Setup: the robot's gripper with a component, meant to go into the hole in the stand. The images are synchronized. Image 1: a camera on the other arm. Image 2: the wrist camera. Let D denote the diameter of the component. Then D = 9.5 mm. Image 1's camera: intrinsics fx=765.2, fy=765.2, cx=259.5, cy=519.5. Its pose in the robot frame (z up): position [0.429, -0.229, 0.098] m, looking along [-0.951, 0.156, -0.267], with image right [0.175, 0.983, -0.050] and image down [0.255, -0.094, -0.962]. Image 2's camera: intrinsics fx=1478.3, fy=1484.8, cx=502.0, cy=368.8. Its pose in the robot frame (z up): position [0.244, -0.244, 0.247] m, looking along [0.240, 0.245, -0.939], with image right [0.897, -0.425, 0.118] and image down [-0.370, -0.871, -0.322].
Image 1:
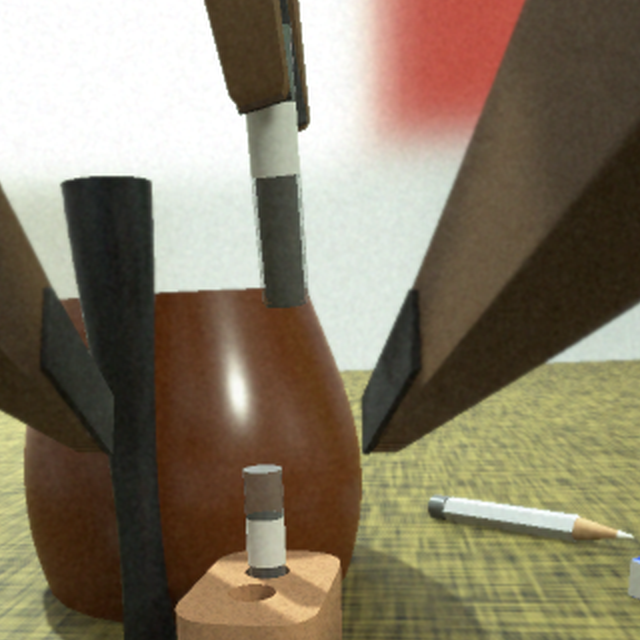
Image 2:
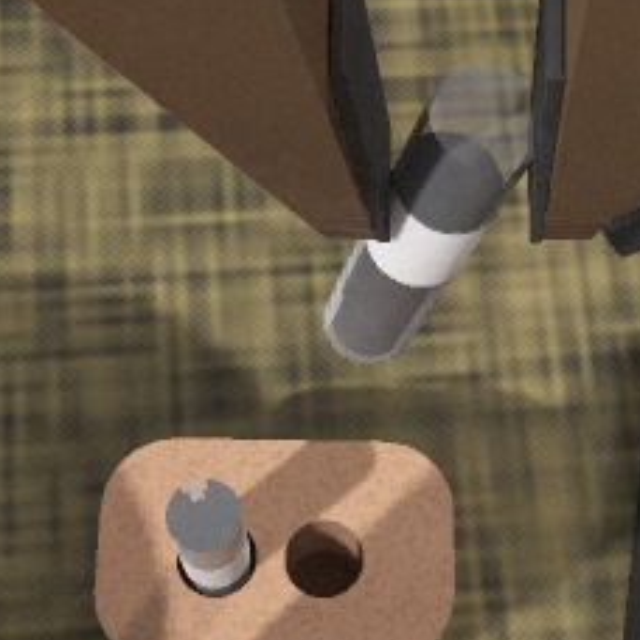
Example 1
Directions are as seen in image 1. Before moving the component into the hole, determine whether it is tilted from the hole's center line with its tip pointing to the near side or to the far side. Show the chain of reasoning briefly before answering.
If it were straight, the component would be seen about 90° from end-on
It's seen about 81° from end-on
Its back end leans 90 - 81 = 9° to the near side, so its tip points to the far side
Answer: Far side

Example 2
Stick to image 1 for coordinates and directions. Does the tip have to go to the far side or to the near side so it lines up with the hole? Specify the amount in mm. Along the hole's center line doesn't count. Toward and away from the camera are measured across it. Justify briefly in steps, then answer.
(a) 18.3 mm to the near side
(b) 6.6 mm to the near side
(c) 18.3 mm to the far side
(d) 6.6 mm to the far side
Tip at (286, 304), hole at (251, 592)
Gap along the axis ≈ 64.9 mm
Pushed straight in, it lands at (297, 600)
Its miss has a component of 10.4 px to the near side
Scale that way ≈ 1.58 px/mm
Offset = 10.4 / 1.58 = 6.6 mm
Answer: d

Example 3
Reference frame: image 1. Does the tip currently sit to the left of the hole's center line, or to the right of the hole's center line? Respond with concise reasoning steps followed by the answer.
Tip at (286, 304), hole at (251, 592)
Gap along the axis ≈ 64.9 mm
Pushed straight in, it lands at (297, 600)
Its miss has a component of 45.4 px right
Scale that way ≈ 4.32 px/mm
Offset = 45.4 / 4.32 = 10.5 mm
Answer: Right

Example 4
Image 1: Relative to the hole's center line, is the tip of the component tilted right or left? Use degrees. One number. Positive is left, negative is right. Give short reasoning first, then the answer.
Tip at (286, 304)
30 mm back along its center line: (272, 141)
If it were straight, that would be at (279, 143)
The difference has a component of 7.5 px left
At about 5.24 px/mm, that's 7.5 / 5.24 = 1.4 mm
Its back end leans asin(1.4 / 30) = 3° that way, so its tip points right
Answer: -3
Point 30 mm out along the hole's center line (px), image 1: (244, 467)
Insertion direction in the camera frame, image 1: [0.05, 0.96, 0.27]
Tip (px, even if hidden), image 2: (365, 325)
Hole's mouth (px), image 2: (324, 558)
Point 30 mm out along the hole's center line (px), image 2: (325, 510)
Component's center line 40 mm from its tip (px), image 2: (461, 161)
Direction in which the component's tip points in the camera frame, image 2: [-0.28, 0.31, 0.91]
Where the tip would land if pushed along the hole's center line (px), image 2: (352, 479)

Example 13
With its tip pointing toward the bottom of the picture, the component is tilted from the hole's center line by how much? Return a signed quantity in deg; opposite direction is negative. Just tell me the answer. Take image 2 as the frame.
0
